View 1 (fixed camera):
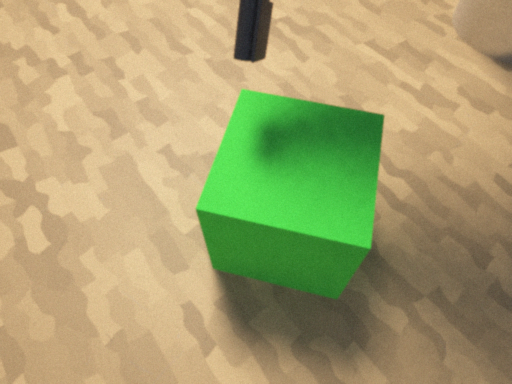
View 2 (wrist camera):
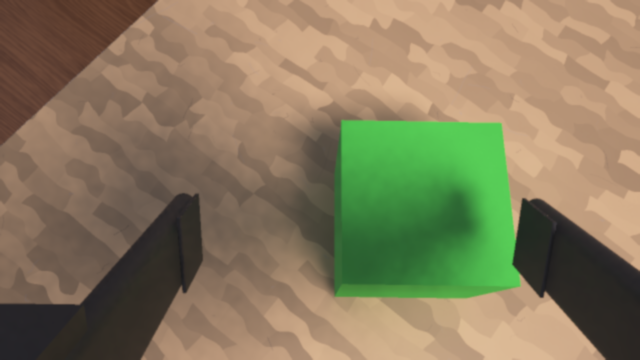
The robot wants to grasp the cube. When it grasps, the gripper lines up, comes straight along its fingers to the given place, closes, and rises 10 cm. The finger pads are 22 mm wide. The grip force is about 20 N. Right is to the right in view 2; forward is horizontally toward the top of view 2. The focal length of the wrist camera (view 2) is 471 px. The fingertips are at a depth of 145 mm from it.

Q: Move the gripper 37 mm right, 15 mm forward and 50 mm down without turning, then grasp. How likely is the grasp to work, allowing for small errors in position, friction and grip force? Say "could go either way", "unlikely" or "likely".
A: likely

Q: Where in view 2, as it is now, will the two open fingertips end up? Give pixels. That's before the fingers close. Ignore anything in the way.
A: [319, 217] and [550, 220]

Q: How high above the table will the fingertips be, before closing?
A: 43 mm

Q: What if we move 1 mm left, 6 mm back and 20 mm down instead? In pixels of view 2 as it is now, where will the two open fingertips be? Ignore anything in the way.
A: [209, 258] and [492, 262]

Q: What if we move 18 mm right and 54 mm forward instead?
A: [265, 72] and [547, 77]
